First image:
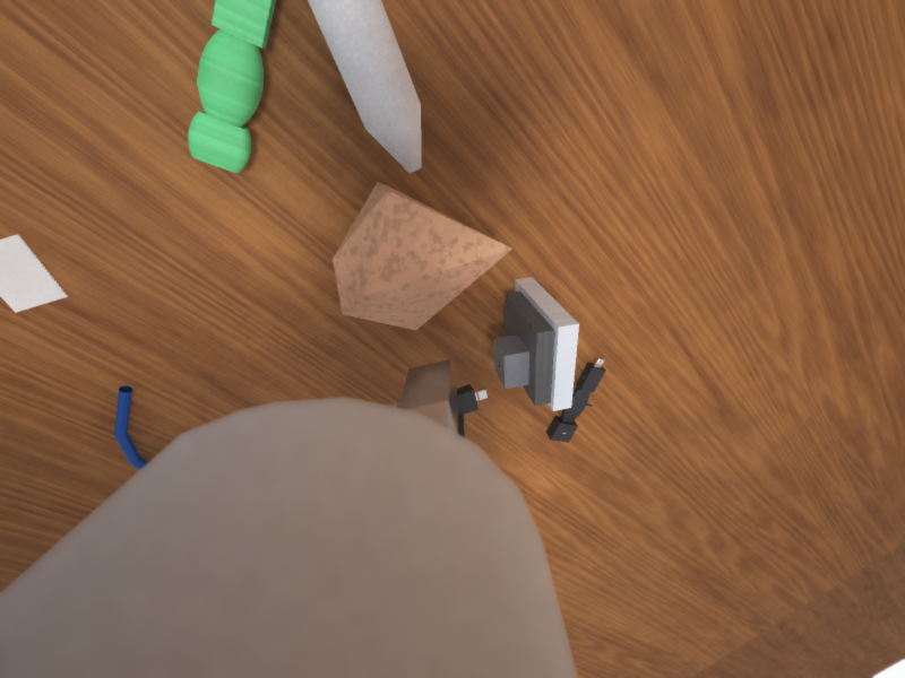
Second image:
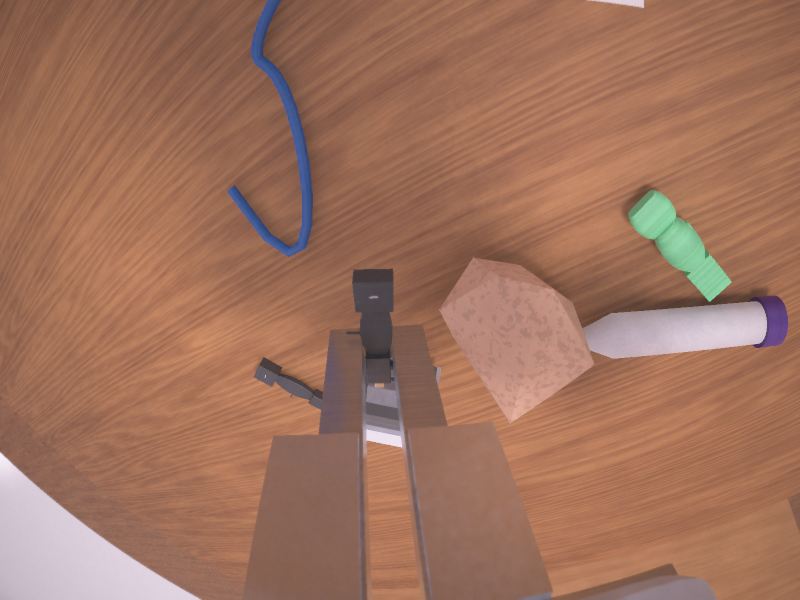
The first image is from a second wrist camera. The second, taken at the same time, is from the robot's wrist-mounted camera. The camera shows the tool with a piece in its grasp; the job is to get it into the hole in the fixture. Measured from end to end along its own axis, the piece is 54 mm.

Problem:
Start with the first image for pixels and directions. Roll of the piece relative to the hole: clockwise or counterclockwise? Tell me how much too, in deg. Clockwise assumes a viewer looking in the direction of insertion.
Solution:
Can't tell exactly from this view: somewhere between 2 degrees counterclockwise and 32 degrees counterclockwise. A closer look or another angle would help.

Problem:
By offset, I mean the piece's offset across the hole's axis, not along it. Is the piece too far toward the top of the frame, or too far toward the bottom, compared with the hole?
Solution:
Too far toward the bottom

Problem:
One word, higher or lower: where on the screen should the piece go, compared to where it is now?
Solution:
higher

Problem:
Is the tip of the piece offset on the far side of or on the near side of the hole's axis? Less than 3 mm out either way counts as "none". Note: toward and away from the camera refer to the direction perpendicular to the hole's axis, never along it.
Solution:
Near side

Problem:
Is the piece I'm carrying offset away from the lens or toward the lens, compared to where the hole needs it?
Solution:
It's offset toward the lens.

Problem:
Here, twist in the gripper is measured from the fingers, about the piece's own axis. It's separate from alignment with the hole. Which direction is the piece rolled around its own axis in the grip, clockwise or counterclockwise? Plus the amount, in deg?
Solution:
Can't tell exactly from this view: probably between 22 degrees clockwise and 8 degrees counterclockwise. I'd look again from closer, or from another side.
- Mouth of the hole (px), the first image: x=499, y=363
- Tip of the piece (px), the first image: x=485, y=392
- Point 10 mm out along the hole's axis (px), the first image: x=475, y=367
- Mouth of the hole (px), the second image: x=389, y=377
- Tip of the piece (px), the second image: x=379, y=385
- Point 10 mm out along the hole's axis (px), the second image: x=391, y=361
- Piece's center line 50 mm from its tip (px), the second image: x=373, y=284
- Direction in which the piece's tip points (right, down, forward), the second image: [0.01, 0.76, 0.65]
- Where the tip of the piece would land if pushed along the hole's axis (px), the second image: x=377, y=401
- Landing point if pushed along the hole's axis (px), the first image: x=510, y=388

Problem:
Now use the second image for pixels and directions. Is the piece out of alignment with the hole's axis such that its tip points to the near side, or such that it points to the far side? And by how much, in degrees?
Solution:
Far side, 5 degrees

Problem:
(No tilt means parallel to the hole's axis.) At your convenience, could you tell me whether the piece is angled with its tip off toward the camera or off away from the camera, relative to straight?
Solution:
Away
